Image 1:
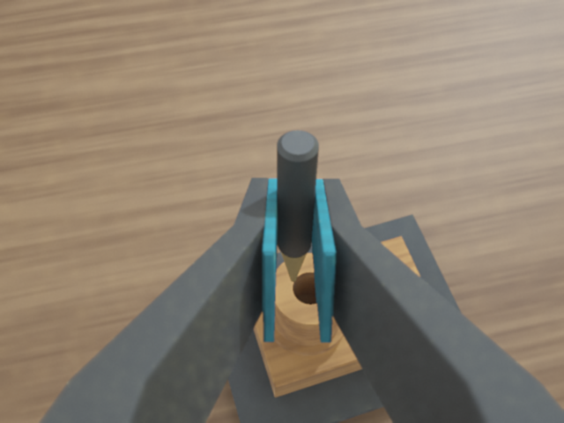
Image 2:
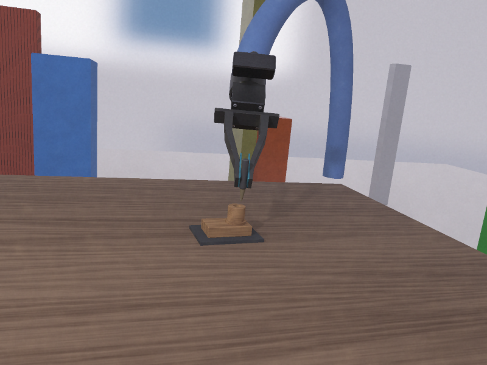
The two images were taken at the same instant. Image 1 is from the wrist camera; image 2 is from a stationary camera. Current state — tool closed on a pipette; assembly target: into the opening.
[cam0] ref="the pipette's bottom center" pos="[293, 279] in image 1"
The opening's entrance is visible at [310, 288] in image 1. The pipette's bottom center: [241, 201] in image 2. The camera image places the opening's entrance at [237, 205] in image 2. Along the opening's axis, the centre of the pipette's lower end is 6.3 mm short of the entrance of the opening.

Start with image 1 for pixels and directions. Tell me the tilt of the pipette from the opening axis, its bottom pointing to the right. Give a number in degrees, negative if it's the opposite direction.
1.1
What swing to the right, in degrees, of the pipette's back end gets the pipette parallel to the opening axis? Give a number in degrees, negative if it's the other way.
1.1
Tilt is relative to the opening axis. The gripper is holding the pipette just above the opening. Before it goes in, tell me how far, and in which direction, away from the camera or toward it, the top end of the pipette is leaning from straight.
6.6 degrees, away from the camera
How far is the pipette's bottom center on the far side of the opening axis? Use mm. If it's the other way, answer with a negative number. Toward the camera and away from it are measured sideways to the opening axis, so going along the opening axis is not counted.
-1
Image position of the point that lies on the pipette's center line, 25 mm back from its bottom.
[295, 226]
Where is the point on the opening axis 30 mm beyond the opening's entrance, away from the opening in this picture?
[316, 239]
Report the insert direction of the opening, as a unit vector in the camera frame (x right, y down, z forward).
[-0.01, 0.49, 0.87]
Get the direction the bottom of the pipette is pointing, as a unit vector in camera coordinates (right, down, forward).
[0.00, 0.59, 0.81]
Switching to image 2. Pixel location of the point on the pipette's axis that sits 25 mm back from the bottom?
[243, 182]
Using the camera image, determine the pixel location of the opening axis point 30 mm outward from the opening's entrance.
[239, 182]
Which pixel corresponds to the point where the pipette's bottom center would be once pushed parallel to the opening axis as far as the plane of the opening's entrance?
[240, 206]
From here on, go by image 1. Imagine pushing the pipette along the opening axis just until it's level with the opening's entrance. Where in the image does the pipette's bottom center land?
[292, 288]
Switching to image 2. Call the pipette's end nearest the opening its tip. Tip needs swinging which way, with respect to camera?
Toward the camera.
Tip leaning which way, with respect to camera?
Away from the camera.
